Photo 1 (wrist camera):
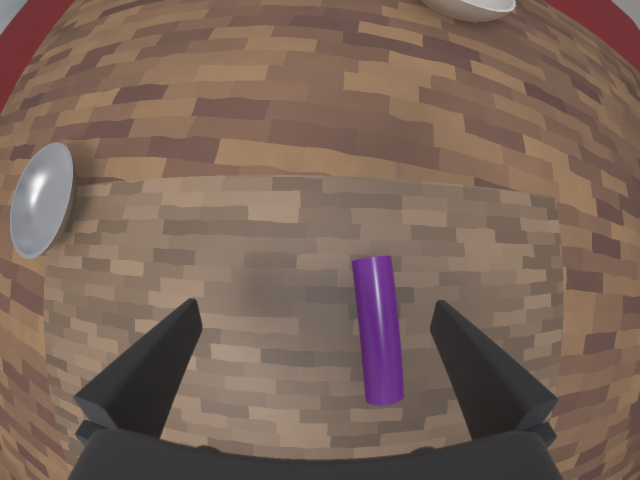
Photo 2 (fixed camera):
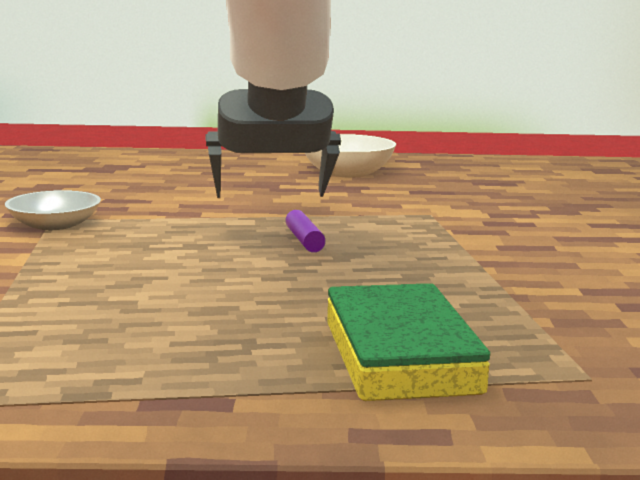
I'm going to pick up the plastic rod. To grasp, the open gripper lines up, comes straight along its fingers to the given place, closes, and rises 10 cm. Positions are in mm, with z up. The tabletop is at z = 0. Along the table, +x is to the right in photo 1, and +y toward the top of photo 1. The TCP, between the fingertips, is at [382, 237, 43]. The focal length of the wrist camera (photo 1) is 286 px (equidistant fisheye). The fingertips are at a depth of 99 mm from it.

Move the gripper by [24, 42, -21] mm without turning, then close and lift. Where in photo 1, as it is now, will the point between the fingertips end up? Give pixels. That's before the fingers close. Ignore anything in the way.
[368, 217]

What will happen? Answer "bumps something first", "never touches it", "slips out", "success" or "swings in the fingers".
never touches it
